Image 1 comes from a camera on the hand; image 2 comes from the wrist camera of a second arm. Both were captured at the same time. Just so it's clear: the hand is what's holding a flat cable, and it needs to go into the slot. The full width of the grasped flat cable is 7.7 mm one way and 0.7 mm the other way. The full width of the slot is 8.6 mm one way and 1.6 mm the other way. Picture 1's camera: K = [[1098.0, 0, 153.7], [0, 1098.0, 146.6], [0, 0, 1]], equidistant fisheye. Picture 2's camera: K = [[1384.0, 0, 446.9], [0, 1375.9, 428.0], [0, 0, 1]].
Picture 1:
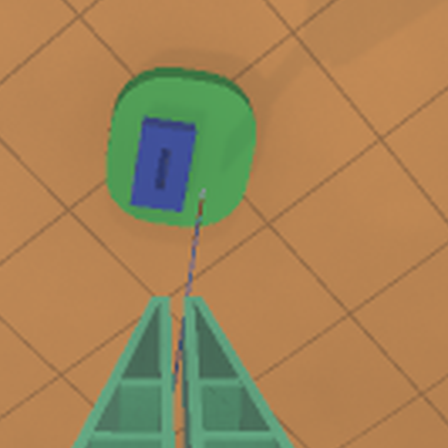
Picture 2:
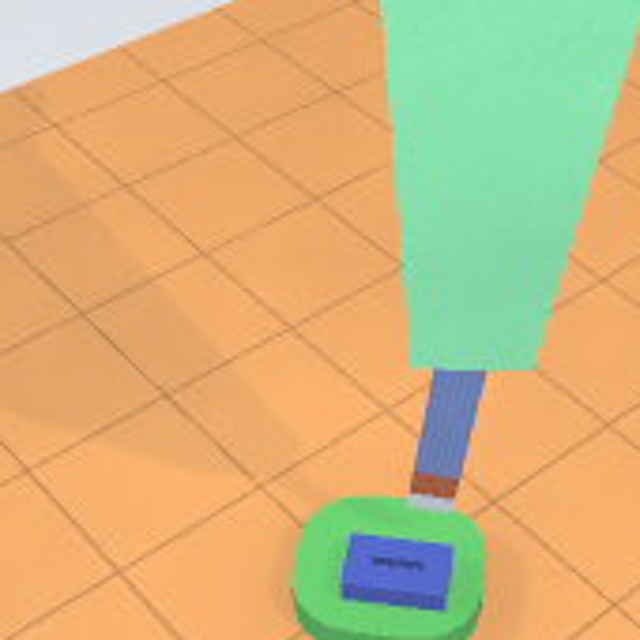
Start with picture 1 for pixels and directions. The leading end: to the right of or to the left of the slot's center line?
Right
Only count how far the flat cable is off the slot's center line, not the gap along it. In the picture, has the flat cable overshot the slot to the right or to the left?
It has overshot to the right.
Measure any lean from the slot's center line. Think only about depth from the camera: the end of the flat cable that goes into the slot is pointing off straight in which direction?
Toward the camera
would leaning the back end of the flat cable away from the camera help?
no
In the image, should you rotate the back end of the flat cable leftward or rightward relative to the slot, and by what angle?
Rightward, 6.7°
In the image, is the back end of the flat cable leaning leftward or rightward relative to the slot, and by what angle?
Leftward, 6.7°
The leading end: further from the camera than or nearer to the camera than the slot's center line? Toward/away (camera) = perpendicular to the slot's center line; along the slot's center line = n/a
Further
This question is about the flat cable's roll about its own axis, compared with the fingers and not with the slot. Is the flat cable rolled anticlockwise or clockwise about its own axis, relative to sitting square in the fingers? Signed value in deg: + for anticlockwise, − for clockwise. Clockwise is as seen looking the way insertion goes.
-6.8
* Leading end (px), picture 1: (200,204)
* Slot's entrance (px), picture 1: (162,170)
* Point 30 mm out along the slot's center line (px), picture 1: (164,240)
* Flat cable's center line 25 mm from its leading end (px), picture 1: (190,277)
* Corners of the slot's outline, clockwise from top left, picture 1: (162,149), (170,150), (163,190), (155,189)
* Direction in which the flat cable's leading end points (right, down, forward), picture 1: [0.11, -0.47, 0.88]
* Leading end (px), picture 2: (429,508)
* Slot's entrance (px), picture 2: (397,562)
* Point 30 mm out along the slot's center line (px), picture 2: (400,441)
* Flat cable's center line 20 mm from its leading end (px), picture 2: (445,438)
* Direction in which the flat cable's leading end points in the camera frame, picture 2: [-0.13, 0.59, 0.80]
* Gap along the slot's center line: 5.2 mm
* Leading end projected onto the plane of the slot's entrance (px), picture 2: (428,527)
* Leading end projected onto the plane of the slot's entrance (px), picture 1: (199,193)
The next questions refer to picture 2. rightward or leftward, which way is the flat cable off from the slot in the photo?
rightward
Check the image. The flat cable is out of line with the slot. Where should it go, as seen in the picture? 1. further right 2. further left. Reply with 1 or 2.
2
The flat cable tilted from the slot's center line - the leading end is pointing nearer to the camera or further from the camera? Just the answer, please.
Further
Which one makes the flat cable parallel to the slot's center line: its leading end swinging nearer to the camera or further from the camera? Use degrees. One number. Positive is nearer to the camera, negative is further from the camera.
+6.2
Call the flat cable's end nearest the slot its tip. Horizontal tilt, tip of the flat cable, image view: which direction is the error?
Left
